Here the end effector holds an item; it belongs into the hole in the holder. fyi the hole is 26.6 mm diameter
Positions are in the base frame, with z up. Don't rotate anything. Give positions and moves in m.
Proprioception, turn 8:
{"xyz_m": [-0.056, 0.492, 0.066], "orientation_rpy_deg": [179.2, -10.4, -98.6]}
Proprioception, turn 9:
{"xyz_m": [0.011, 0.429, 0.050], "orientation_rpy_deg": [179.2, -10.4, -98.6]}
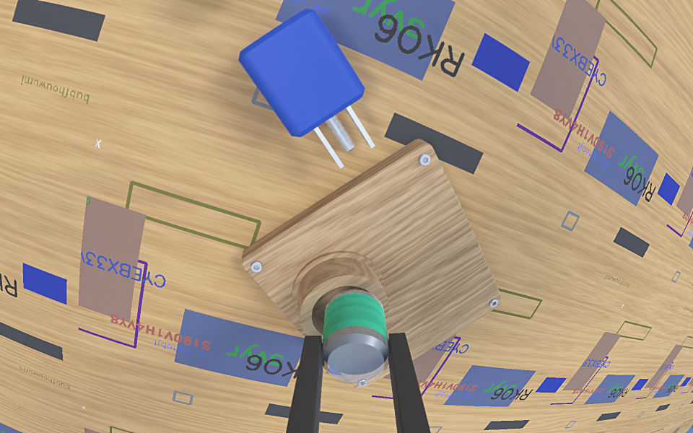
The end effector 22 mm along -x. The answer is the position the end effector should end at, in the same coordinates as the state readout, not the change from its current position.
[-0.011, 0.429, 0.050]
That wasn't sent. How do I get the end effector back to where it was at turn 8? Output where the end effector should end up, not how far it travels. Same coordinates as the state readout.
[-0.056, 0.492, 0.066]
